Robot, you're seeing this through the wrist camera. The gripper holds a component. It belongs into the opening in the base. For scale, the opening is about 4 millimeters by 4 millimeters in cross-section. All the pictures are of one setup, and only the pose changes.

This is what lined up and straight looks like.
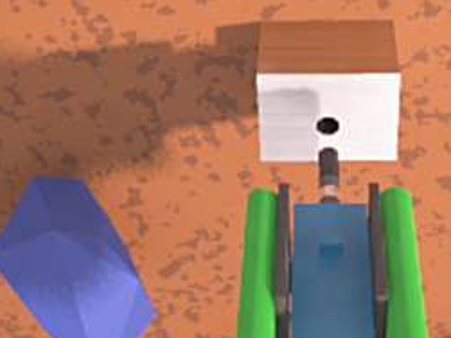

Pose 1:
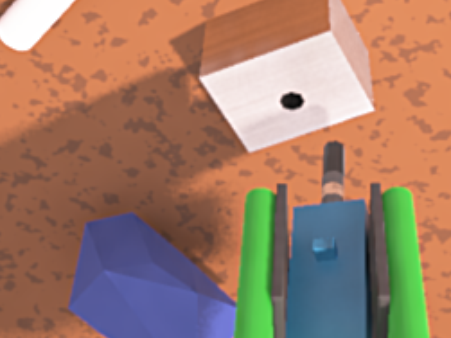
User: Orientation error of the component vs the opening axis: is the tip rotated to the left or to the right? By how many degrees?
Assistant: Right, 3.4°

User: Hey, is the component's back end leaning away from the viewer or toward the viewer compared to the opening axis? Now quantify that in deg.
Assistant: Away, 1.3°

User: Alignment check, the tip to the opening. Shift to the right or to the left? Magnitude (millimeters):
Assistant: Left, 7 mm

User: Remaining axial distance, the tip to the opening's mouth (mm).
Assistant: 8 mm

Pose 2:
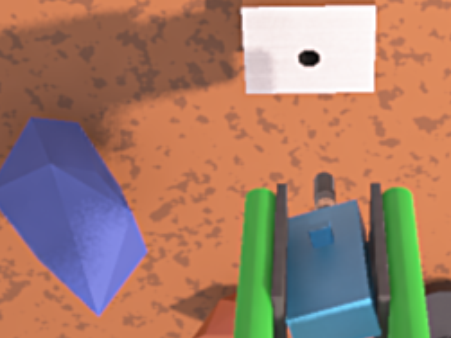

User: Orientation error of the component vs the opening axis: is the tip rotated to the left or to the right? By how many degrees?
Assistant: Left, 0.9°

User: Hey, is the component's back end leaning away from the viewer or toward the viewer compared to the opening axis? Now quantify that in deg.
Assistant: Toward, 15.2°

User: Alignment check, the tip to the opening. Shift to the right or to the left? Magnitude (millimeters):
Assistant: Left, 2 mm

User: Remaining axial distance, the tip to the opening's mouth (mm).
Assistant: 24 mm

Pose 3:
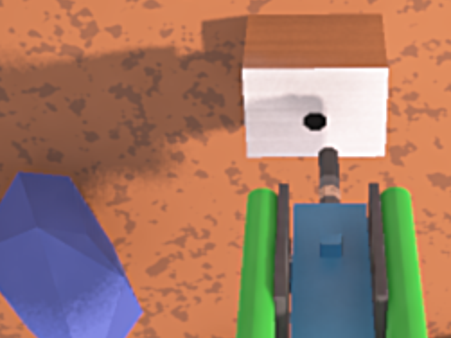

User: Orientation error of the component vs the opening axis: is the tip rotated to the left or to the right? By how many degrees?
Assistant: 0.0°

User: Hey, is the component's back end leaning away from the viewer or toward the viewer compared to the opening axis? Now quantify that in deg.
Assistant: 0.0°

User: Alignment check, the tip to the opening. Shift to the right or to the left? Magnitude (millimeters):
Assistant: Left, 2 mm

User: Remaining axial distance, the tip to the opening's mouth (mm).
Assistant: 6 mm

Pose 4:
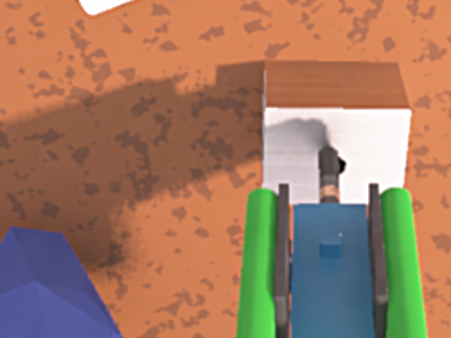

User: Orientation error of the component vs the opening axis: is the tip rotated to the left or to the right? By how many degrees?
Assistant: Right, 3.8°

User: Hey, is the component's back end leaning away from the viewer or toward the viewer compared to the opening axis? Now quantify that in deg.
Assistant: Away, 7.1°

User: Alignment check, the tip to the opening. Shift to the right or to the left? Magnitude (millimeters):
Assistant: Right, 1 mm

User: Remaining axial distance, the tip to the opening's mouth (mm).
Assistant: 0 mm

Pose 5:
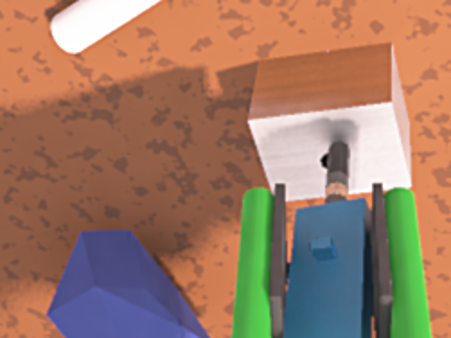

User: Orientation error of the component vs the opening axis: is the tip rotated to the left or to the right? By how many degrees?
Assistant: 0.0°

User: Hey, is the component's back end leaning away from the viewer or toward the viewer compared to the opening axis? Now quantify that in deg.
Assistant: Away, 2.2°

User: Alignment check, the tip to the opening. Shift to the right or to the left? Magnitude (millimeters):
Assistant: Left, 1 mm

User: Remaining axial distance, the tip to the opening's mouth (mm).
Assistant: 0 mm
